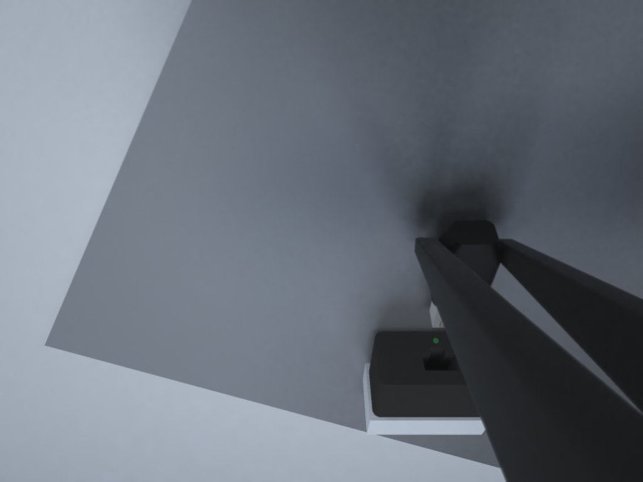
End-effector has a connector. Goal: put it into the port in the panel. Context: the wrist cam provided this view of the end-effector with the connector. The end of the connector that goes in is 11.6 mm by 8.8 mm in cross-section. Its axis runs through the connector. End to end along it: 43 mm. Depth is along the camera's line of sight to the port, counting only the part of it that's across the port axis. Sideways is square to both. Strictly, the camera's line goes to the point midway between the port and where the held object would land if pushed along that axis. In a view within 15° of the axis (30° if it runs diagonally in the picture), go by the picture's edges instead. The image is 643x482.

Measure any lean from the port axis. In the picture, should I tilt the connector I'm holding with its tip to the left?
Yes
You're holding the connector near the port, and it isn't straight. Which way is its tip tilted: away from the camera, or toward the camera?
away
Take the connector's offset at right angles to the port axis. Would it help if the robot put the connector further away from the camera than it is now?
No
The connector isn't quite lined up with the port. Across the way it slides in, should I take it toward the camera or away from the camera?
toward
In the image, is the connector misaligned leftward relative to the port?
Yes
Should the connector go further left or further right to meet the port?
right
